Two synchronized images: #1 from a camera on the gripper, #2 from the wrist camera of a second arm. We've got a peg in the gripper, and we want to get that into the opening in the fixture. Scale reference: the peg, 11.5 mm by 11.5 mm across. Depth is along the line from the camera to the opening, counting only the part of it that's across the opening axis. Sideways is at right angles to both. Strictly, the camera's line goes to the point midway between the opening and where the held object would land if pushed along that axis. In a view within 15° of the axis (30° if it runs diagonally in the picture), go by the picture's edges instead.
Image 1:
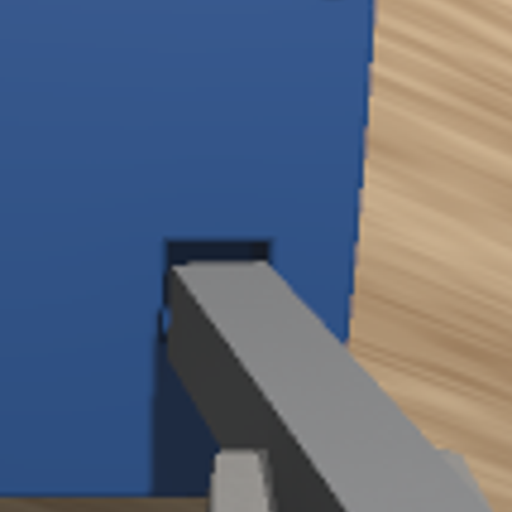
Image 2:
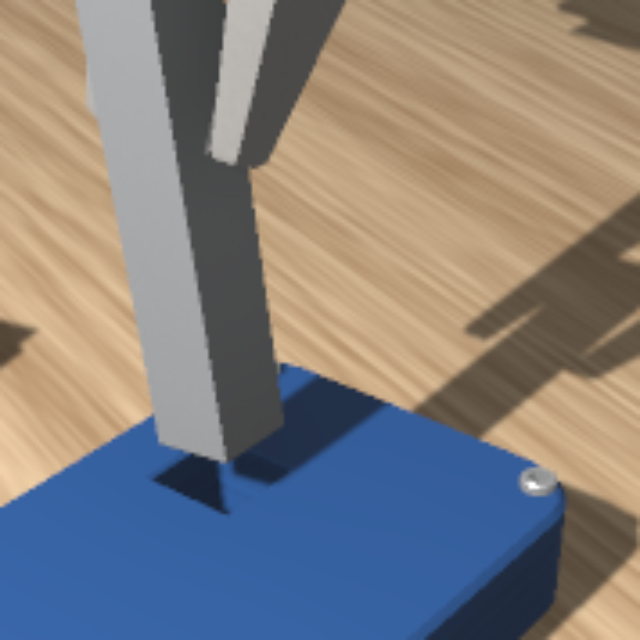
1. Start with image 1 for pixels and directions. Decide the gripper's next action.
Swing the peg's back end 8° left and 3° towards the camera, pivoting on its tip. Shift the peg 1 mm right and 1 mm away from the camera. Then push it straight in.
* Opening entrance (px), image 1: (216, 294)
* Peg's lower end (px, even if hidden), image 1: (215, 308)
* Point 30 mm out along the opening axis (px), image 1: (254, 398)
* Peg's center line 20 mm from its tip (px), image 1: (266, 377)
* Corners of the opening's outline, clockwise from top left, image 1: (165, 242), (271, 244), (264, 343), (161, 343)
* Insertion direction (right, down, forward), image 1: [0.00, -0.43, 0.90]
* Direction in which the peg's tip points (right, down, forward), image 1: [-0.14, -0.43, 0.89]
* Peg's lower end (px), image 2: (222, 436)
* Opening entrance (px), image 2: (221, 472)
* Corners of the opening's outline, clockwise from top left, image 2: (150, 476), (216, 434), (291, 467), (227, 512)
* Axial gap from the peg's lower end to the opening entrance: 6 mm
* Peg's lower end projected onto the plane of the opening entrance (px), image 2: (224, 476)
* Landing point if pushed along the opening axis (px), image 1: (208, 290)
